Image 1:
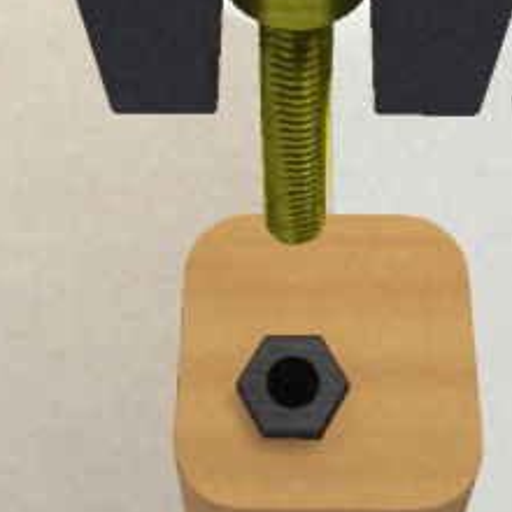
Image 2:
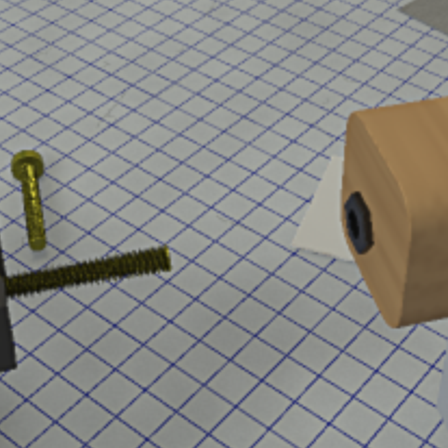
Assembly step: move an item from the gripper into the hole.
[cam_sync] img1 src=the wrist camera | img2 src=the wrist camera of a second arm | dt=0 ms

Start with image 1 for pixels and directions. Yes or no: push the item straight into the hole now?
Yes. It's lined up and straight, so push it straight in.
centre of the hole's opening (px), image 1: (292, 382)
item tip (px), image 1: (295, 218)
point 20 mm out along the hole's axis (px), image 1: (293, 309)
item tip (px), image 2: (168, 257)
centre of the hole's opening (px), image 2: (353, 224)
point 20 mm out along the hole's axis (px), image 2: (263, 240)
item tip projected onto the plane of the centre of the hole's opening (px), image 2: (353, 224)
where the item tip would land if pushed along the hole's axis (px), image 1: (293, 382)
